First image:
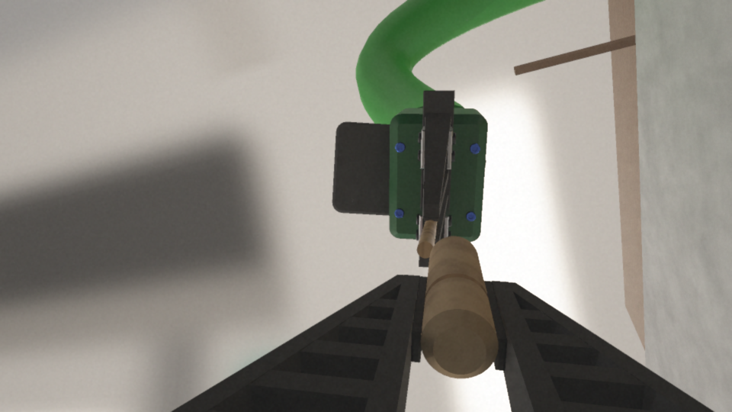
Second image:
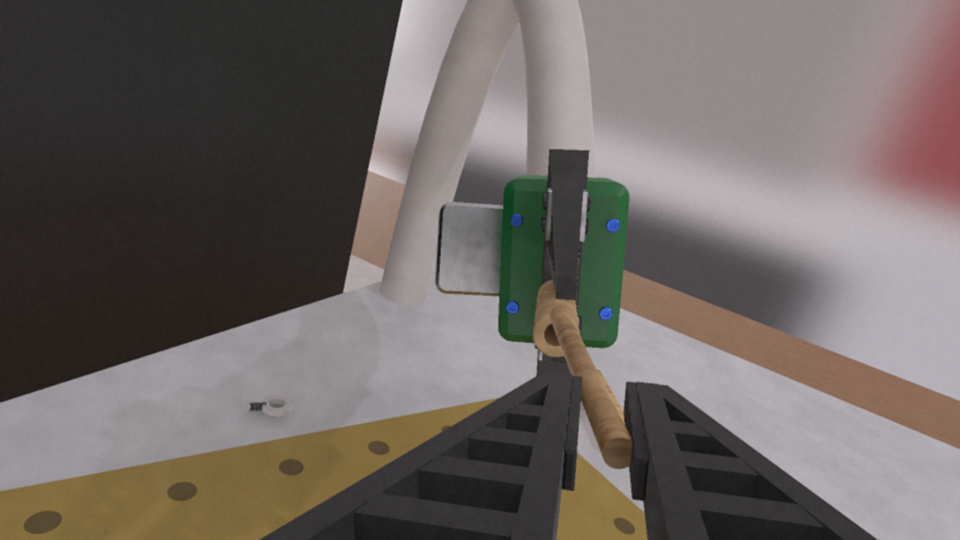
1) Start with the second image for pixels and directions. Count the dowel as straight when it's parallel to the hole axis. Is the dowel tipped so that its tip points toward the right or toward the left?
Its tip points toward the left.
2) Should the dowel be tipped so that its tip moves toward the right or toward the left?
Its tip should move toward the right.
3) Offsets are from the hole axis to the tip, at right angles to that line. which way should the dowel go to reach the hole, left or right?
left
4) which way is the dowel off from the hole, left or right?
right
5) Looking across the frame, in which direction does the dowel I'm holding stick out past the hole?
To the right.
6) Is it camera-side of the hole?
Yes.
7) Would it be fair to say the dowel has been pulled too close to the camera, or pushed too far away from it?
pulled
